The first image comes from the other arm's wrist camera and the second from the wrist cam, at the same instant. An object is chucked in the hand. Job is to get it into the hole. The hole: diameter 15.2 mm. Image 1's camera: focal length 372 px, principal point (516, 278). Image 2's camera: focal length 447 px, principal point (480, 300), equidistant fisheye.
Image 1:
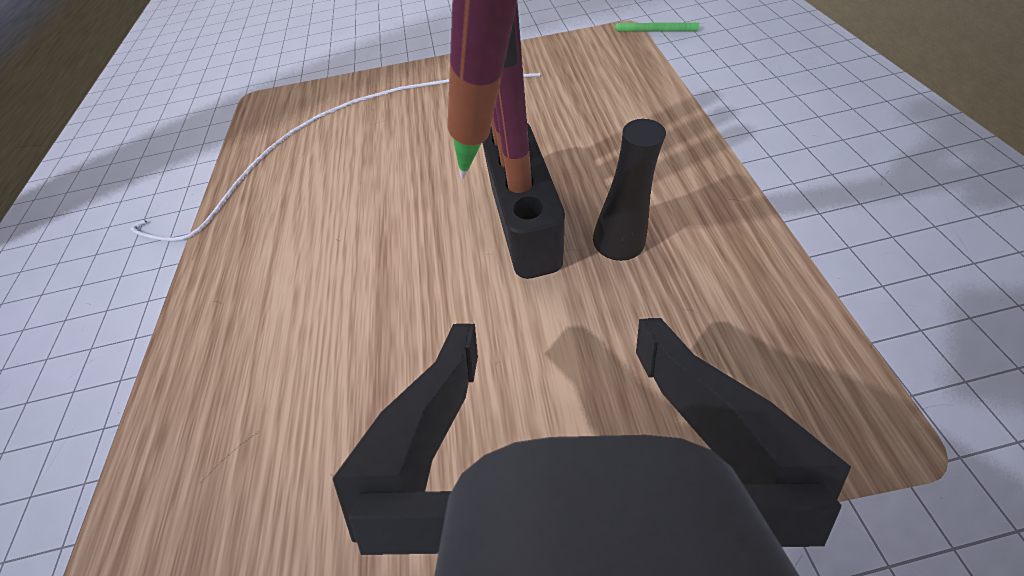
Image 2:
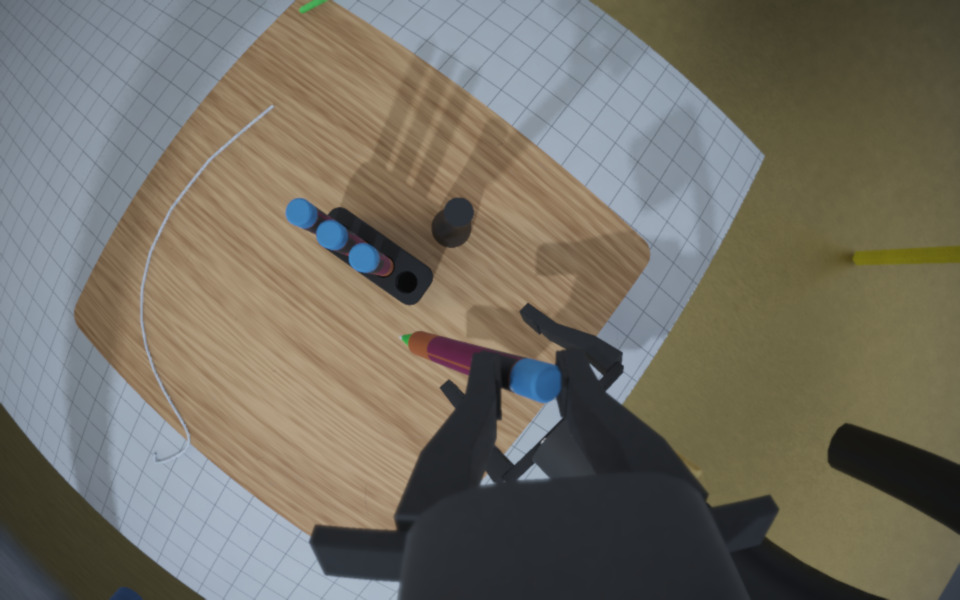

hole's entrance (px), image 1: (528, 207)
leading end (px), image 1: (462, 177)
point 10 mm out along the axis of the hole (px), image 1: (526, 193)
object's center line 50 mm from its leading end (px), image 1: (475, 74)
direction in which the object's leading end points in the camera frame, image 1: [-0.20, 0.26, 0.95]
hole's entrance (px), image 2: (406, 282)
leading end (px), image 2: (400, 336)
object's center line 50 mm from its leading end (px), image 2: (436, 348)
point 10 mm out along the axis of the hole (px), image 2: (405, 282)
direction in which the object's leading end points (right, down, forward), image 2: [-0.50, -0.04, 0.86]
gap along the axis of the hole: 44 mm
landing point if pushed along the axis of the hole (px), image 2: (403, 328)
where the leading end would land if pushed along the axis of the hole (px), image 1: (482, 245)

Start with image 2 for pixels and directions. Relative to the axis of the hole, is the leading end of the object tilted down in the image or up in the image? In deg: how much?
up, 0.5 degrees

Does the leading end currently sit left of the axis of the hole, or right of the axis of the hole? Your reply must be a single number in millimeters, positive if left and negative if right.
2

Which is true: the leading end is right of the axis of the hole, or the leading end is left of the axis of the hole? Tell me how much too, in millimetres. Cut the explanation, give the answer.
left, 2 mm

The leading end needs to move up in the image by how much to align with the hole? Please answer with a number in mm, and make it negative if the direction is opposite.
31

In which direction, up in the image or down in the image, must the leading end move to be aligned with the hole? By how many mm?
up, 31 mm

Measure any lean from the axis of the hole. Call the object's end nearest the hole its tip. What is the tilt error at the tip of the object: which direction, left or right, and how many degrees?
Left, 23.1°

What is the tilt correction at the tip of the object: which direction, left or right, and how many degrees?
Right, 23.1°

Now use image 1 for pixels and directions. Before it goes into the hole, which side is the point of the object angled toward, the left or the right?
It's angled toward the left.
